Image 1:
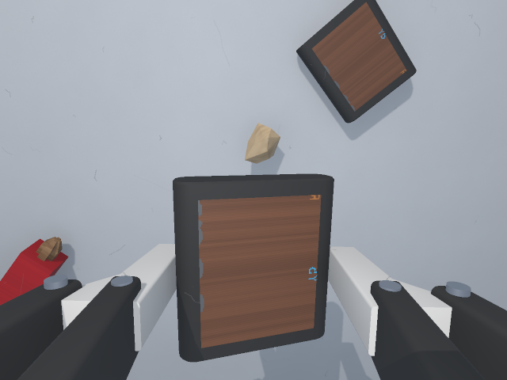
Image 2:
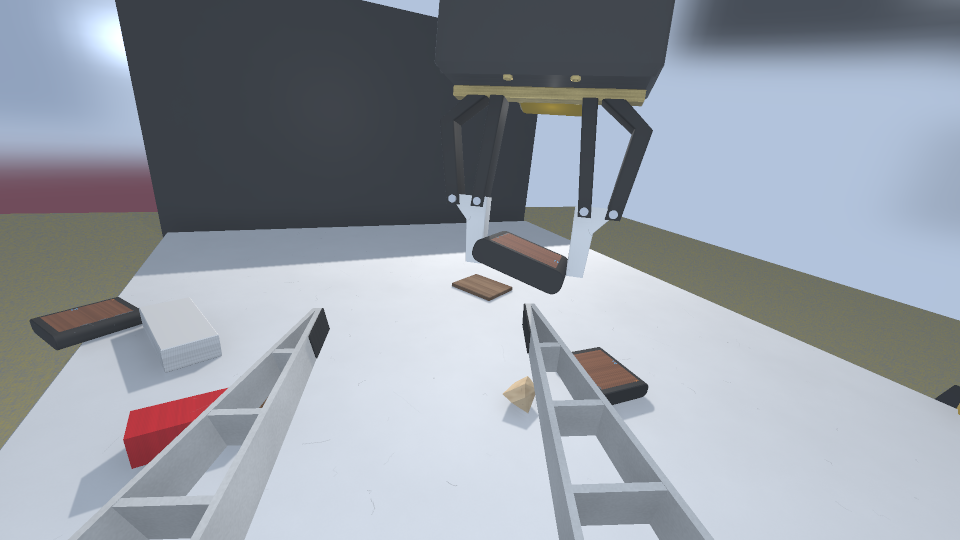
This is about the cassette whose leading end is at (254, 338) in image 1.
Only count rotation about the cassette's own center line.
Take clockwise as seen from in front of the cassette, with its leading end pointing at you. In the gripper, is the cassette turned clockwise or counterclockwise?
Clockwise

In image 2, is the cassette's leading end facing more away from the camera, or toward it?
Toward

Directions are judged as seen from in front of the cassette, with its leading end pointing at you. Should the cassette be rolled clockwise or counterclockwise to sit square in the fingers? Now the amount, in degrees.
Counterclockwise, 17°

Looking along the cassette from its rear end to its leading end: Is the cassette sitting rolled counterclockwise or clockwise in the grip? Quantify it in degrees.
Counterclockwise, 17°
